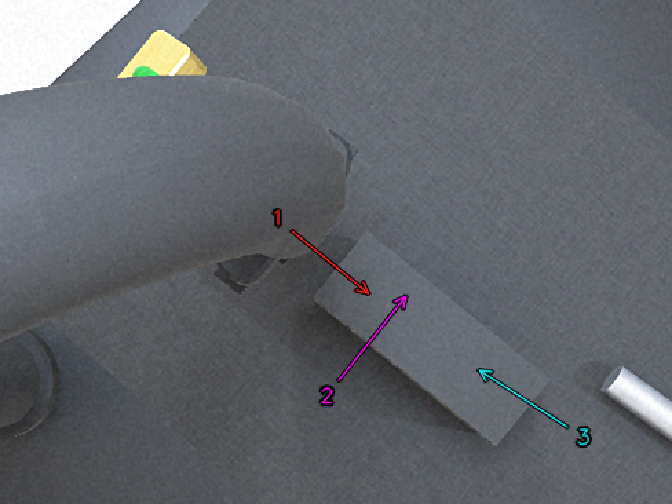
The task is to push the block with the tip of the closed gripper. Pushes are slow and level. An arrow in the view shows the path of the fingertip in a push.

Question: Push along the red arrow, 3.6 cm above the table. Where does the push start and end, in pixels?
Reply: From [291, 231] to [368, 293]

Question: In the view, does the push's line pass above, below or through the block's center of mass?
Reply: Through it

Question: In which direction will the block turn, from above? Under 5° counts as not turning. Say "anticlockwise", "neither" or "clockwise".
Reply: neither
